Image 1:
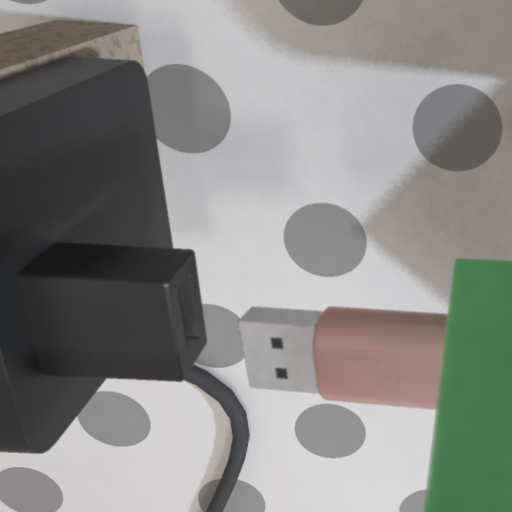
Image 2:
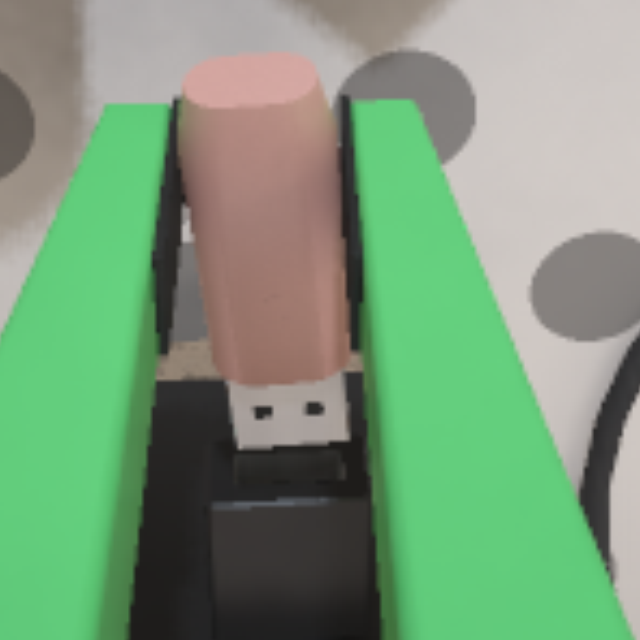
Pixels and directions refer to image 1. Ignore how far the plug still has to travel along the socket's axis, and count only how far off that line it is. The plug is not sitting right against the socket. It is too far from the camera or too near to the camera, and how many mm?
Too near to the camera, by 5.6 mm.

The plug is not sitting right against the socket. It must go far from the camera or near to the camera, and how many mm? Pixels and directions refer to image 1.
Far from the camera, by 5.6 mm.

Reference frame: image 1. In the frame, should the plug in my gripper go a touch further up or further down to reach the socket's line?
up

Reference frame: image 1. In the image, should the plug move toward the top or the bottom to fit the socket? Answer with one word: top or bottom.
top

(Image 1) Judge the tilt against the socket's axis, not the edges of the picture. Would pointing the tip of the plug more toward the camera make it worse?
No

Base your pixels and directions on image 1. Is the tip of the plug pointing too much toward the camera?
No
